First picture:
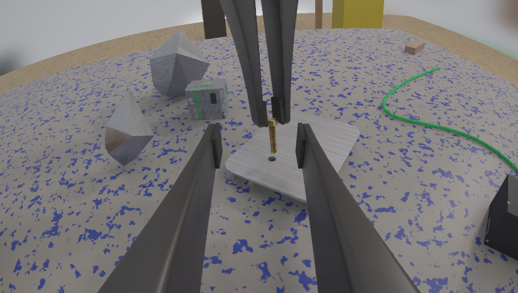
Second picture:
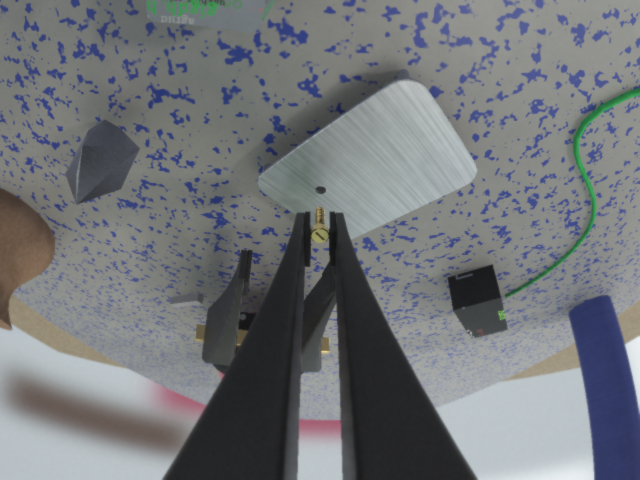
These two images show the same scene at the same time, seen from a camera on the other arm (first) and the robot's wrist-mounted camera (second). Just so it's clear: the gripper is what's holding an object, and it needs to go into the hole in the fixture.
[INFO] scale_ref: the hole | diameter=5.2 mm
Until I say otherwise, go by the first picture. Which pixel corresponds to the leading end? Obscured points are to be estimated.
[274, 153]
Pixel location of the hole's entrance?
[272, 158]
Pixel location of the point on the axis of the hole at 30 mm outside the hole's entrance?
[271, 116]
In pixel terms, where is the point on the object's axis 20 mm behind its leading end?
[271, 119]
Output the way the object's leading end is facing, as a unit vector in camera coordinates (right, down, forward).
[0.10, 0.95, 0.29]
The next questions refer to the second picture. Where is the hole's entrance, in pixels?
[320, 190]
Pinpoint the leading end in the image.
[320, 210]
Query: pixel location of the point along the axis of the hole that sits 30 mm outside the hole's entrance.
[318, 244]
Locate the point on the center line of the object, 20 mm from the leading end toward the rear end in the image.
[320, 235]
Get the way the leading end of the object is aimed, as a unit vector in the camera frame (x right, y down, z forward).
[0.00, -0.59, 0.81]
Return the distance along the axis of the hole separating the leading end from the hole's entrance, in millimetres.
8 mm
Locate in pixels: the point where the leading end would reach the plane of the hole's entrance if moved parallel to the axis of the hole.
[320, 197]
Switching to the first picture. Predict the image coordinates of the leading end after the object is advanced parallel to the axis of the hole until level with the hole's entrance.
[274, 163]
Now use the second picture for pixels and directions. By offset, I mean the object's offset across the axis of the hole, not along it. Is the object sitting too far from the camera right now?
Yes
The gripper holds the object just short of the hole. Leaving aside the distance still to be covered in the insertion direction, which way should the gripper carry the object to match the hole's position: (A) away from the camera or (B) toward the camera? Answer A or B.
B
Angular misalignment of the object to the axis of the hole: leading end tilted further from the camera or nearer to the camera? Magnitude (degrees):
further, 19°
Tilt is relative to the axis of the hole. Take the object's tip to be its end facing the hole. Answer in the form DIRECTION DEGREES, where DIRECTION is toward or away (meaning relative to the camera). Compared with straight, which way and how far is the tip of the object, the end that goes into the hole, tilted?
away 19
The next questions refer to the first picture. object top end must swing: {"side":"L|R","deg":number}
{"side":"R","deg":4}
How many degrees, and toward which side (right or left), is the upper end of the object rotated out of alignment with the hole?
4° to the left
